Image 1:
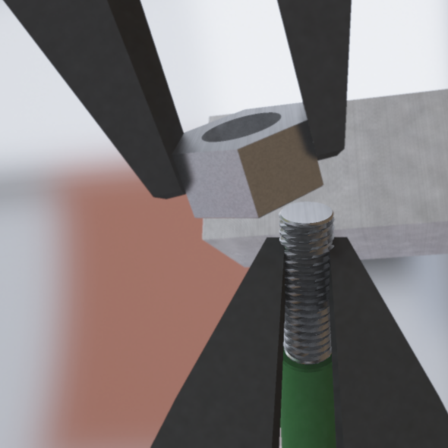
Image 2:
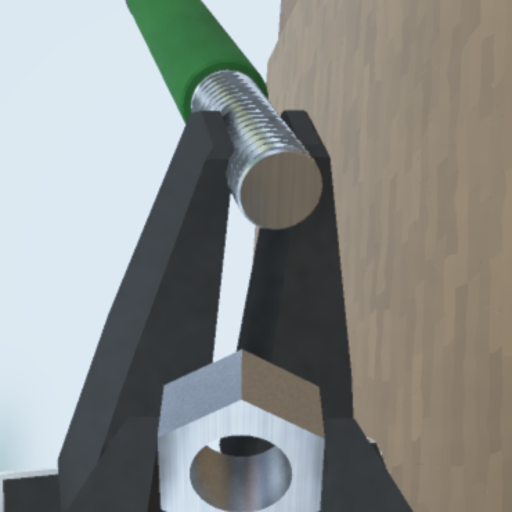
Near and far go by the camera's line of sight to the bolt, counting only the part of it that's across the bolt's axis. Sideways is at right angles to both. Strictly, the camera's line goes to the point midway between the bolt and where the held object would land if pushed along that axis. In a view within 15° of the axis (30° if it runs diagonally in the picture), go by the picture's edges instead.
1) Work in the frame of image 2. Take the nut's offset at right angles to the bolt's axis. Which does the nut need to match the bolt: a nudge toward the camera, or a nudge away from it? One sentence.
It needs a nudge toward the camera.

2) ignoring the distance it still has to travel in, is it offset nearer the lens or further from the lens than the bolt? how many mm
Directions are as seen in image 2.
further from the lens, 25.6 mm

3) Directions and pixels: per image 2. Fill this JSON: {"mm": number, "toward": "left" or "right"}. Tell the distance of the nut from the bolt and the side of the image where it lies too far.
{"mm": 22.7, "toward": "left"}

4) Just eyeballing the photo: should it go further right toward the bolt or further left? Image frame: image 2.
It should go further right.

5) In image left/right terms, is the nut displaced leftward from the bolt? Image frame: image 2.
Yes

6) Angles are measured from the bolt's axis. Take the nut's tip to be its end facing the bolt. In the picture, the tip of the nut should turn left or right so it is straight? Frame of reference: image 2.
left

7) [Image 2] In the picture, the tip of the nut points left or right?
right

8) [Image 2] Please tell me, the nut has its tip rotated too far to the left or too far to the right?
Too far to the right.
